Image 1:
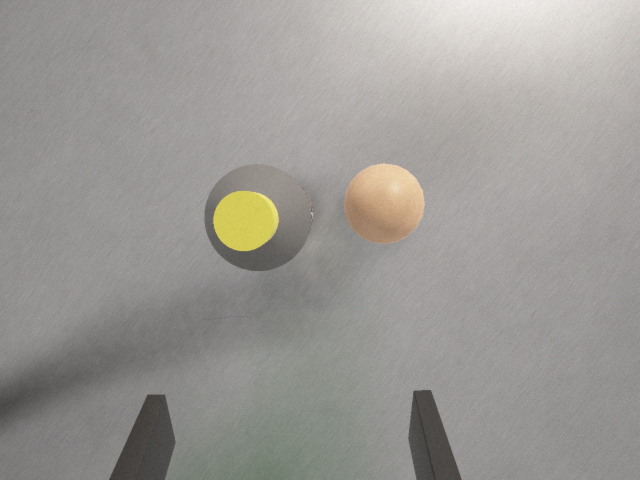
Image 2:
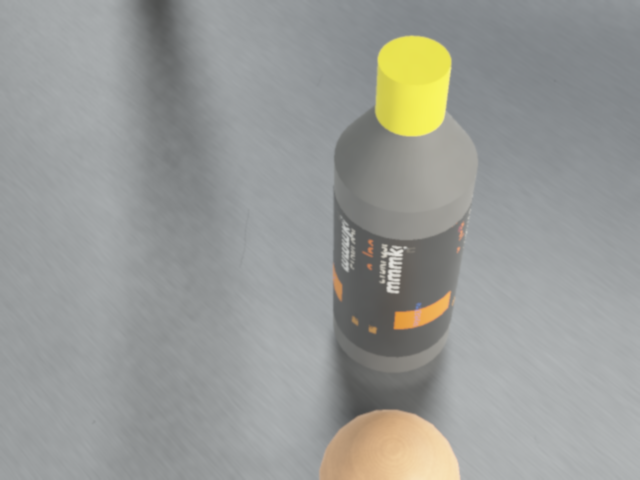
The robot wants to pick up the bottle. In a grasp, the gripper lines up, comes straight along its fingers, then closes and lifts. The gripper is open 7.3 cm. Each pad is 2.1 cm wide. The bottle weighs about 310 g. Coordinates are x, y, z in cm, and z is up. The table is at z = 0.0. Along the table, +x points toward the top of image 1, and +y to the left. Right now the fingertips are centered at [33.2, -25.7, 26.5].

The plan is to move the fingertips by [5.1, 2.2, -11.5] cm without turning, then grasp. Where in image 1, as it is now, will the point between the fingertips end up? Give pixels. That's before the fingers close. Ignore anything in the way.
[261, 231]

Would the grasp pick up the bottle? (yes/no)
yes
